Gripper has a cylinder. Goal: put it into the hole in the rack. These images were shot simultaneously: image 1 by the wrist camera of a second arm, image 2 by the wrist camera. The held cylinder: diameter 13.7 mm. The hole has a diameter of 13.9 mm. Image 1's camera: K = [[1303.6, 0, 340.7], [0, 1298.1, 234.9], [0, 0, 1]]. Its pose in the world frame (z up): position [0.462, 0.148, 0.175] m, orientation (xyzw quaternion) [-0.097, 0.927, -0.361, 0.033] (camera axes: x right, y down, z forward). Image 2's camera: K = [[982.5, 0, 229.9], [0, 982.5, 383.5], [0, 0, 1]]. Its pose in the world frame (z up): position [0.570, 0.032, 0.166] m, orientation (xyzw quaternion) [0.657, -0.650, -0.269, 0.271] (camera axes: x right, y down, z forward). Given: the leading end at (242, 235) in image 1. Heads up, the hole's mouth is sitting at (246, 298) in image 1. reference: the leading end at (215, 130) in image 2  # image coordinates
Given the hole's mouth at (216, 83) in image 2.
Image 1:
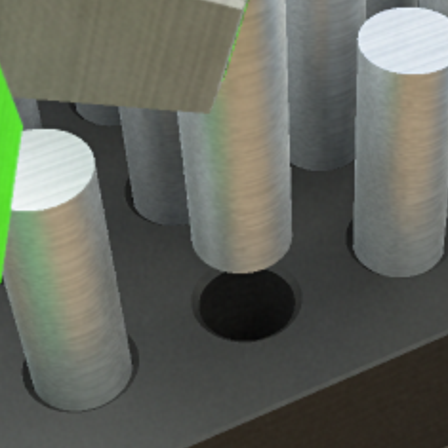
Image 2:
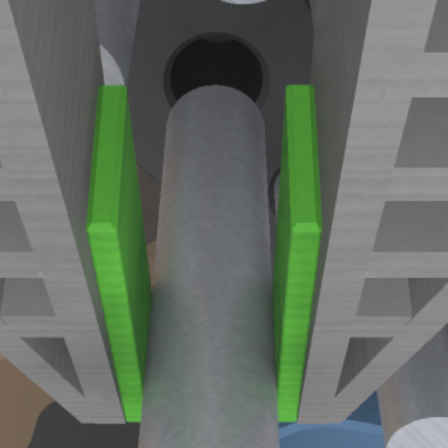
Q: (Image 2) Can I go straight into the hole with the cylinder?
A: Yes. It's lined up and straight, so slide it straight in.

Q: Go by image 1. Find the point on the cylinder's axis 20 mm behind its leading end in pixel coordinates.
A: (234, 127)

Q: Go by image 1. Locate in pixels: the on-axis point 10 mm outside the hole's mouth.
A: (243, 252)

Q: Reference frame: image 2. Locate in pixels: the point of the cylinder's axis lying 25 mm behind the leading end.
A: (213, 238)

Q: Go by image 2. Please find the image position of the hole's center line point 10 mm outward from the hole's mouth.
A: (215, 117)

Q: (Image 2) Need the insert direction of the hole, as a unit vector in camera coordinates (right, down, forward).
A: [0.00, -0.71, 0.71]

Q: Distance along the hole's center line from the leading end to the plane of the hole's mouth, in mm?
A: 13.5 mm

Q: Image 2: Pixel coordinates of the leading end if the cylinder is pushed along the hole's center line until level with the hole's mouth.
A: (216, 83)

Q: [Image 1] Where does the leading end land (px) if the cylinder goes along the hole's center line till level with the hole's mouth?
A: (246, 298)
